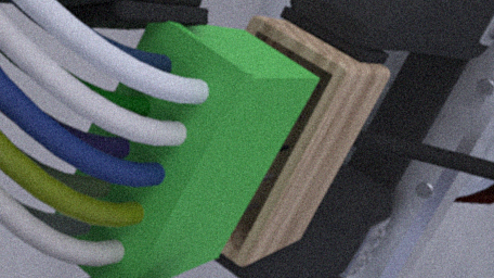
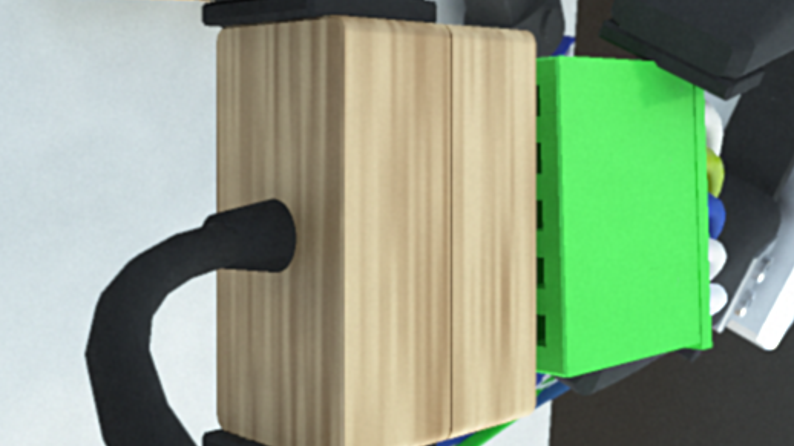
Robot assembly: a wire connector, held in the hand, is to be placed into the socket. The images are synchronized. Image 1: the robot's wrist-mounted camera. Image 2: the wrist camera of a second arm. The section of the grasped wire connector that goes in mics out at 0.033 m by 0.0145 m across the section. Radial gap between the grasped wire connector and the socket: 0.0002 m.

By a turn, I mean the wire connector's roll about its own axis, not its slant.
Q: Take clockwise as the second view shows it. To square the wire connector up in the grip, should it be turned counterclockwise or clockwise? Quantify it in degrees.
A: Clockwise, 31°
